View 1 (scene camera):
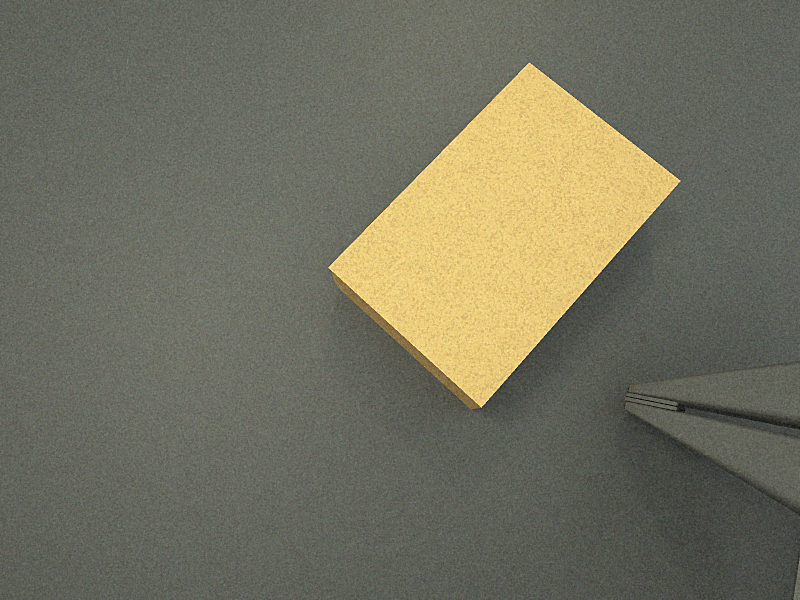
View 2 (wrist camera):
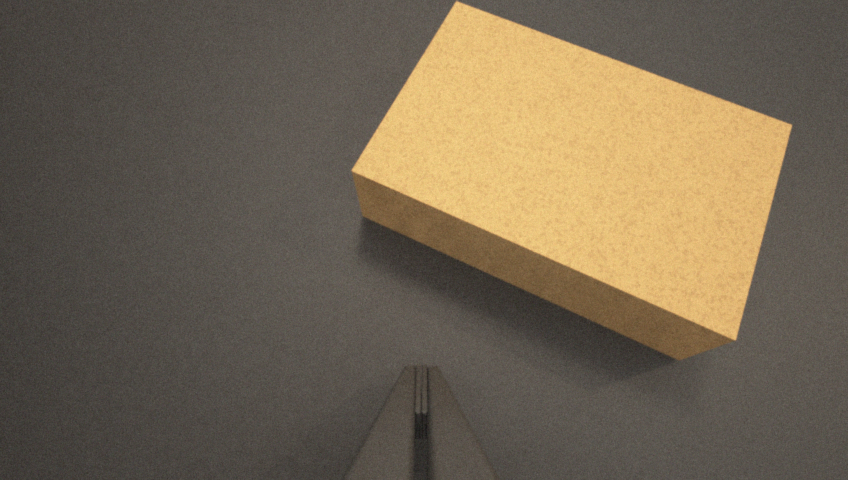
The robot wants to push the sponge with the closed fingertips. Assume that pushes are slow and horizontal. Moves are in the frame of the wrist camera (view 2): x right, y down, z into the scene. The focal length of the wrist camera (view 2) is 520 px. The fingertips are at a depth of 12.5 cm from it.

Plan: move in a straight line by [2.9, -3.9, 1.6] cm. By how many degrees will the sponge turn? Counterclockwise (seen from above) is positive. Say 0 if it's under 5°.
0

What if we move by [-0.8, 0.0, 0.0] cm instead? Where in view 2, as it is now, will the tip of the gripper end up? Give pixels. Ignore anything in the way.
[388, 377]
